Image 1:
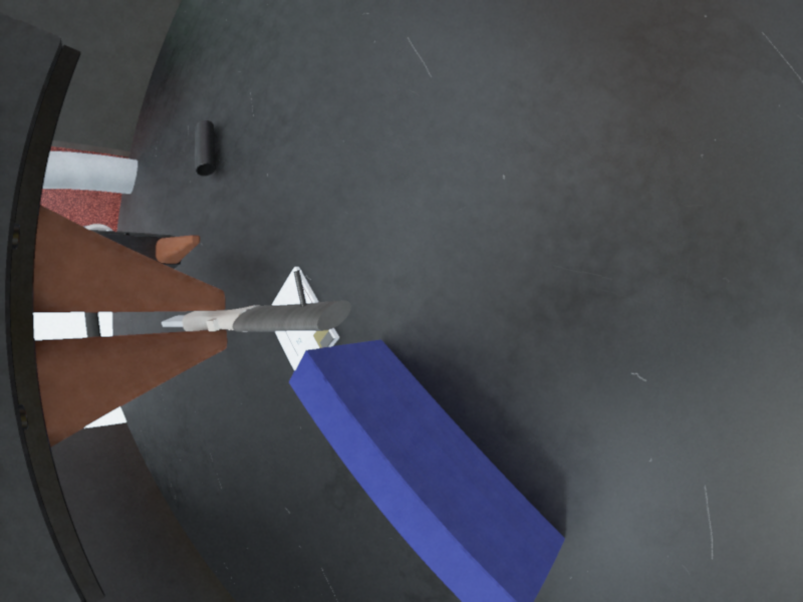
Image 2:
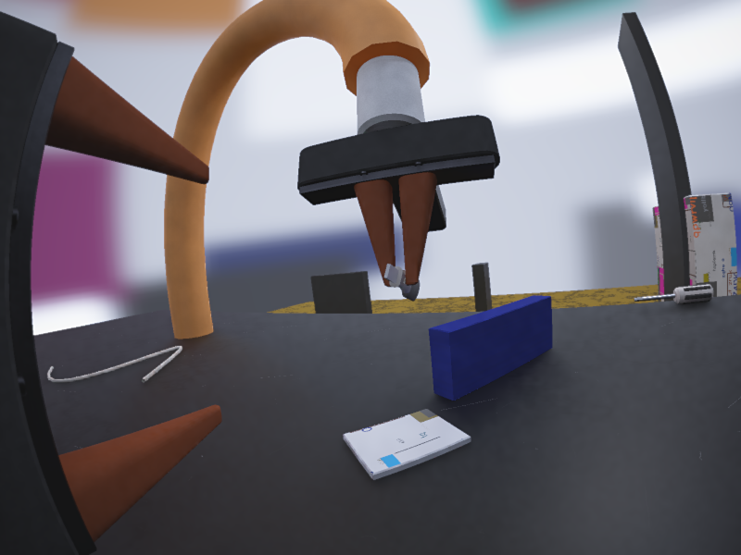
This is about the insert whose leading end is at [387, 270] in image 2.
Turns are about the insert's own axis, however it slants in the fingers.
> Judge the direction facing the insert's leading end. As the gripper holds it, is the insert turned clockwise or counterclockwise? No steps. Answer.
clockwise

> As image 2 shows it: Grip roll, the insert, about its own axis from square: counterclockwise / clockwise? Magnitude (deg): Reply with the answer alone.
17 deg clockwise

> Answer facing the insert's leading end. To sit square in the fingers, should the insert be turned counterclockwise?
yes

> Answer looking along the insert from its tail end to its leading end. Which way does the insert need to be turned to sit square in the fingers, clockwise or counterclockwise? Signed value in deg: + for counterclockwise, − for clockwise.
-17
